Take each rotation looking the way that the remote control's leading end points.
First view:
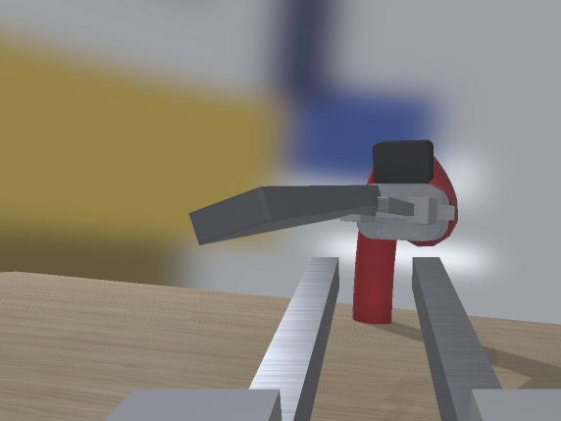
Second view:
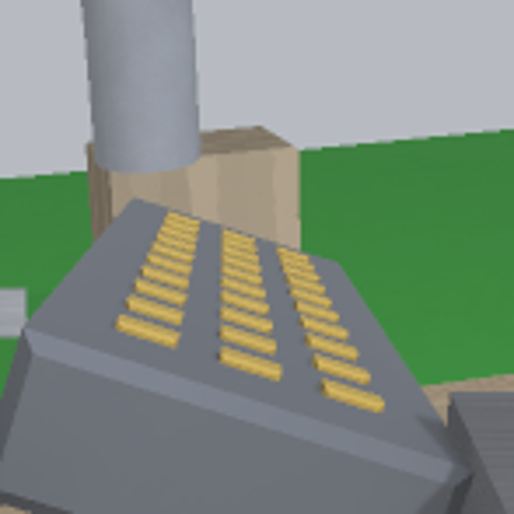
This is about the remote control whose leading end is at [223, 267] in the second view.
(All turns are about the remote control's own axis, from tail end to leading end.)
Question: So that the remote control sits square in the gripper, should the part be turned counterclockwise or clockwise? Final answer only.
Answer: counterclockwise
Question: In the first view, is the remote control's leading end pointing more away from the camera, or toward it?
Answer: toward
